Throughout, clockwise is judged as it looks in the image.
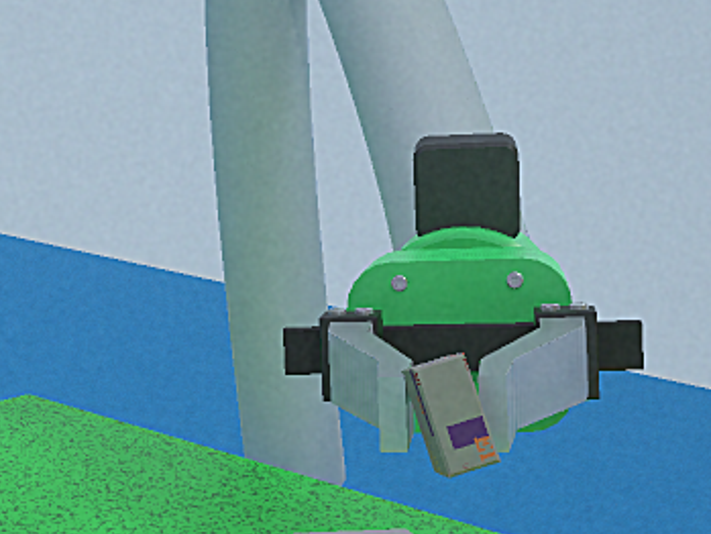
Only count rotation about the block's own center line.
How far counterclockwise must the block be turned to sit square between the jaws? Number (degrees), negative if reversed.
-17
